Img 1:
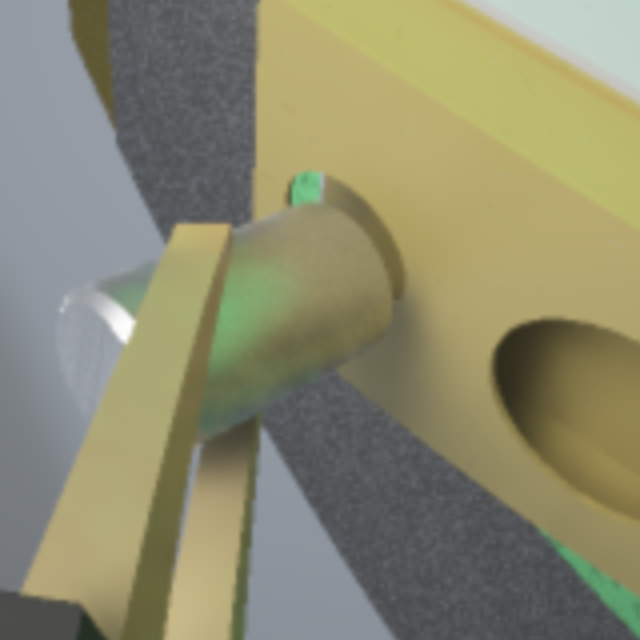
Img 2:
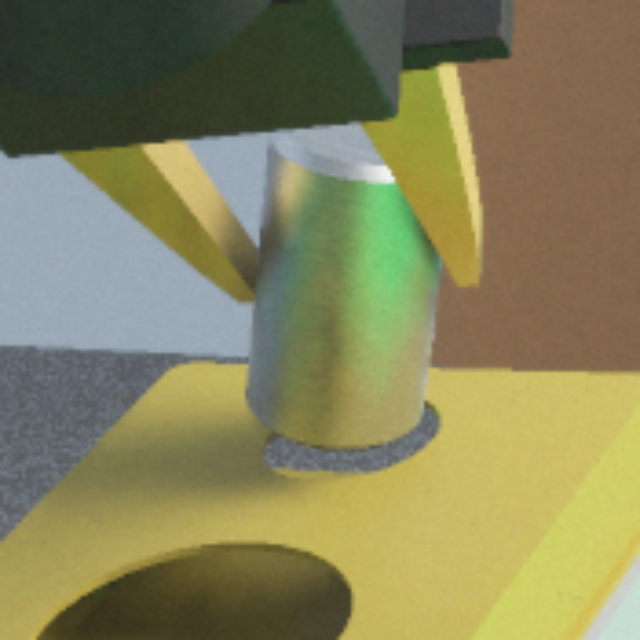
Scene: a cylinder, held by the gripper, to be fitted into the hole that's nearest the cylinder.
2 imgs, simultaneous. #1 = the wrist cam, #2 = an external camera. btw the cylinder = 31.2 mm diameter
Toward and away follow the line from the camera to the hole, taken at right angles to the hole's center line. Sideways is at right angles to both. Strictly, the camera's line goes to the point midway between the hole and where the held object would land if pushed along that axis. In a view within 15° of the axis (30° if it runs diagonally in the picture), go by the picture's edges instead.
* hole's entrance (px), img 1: (343, 240)
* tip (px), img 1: (335, 275)
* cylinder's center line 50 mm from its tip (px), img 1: (123, 374)
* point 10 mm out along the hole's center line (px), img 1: (308, 267)
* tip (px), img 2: (333, 410)
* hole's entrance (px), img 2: (350, 435)
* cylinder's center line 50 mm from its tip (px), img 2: (362, 149)
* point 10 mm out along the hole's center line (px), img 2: (340, 385)
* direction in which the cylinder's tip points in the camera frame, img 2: [-0.04, 0.81, 0.58]
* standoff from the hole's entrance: 7.8 mm
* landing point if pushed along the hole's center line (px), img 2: (341, 449)
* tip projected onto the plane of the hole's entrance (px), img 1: (362, 253)

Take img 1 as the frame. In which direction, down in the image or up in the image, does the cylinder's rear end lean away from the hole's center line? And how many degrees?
up, 9 deg

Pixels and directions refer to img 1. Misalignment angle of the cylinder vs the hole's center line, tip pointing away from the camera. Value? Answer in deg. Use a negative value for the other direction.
14

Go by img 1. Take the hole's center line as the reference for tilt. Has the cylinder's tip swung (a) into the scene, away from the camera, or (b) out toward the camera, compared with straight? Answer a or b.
a

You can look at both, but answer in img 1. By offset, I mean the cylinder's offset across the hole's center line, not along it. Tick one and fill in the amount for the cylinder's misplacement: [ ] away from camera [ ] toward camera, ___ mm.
Toward camera, 2.6 mm

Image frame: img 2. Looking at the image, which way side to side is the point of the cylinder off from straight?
Left

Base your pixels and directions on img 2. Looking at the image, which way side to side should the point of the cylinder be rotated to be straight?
Right
